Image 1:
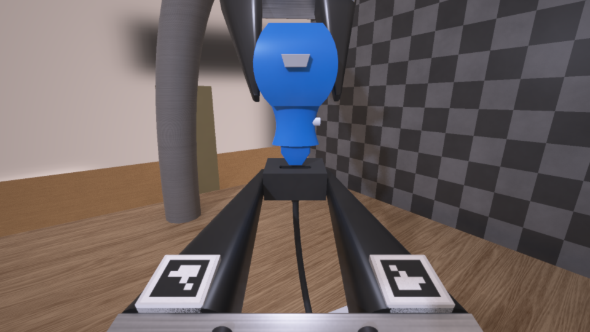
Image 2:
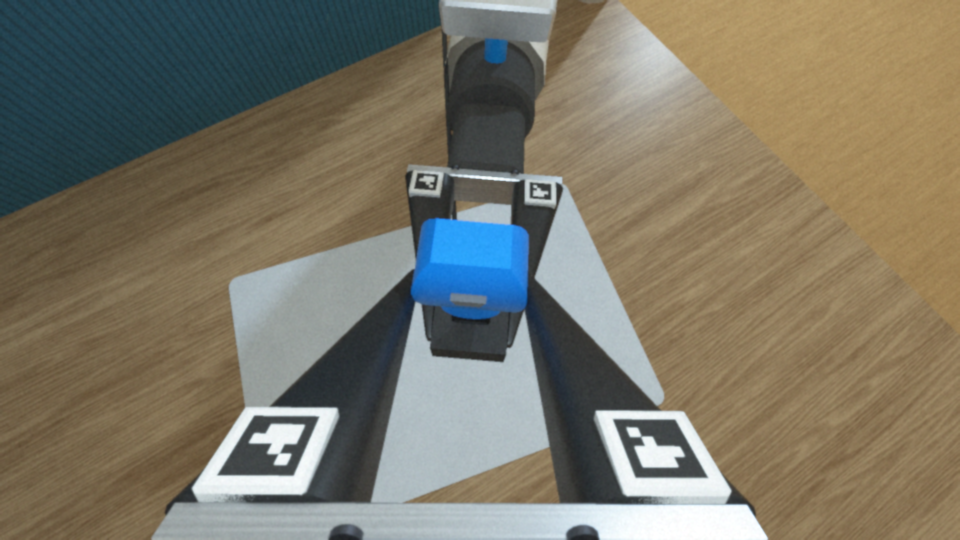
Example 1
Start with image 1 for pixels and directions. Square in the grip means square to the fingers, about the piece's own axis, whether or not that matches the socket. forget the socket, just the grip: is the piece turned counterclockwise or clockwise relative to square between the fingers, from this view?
clockwise

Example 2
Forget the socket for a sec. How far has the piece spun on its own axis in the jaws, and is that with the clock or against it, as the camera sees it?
4 degrees with the clock

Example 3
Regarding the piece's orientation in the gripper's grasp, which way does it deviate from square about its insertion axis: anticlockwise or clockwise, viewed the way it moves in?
Clockwise
